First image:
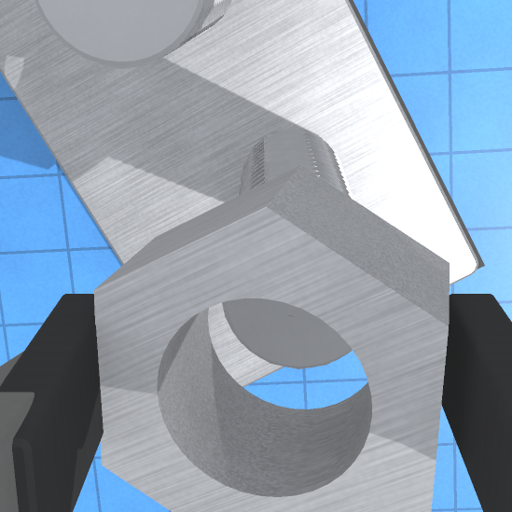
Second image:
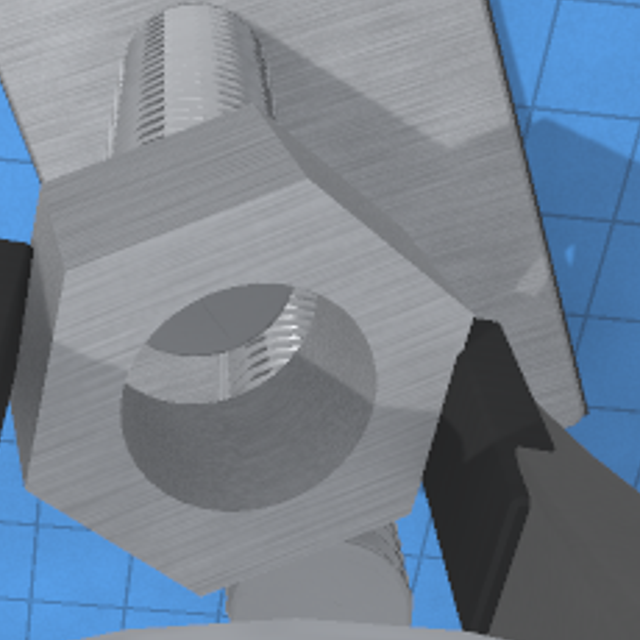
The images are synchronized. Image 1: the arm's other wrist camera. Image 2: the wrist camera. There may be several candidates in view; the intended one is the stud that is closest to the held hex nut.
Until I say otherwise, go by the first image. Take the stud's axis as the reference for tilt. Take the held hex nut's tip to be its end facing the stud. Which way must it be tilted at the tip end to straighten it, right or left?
left
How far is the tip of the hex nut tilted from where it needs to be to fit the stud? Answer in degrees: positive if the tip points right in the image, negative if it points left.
+11.6°
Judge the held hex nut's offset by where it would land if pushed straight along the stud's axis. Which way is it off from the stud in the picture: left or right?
Left
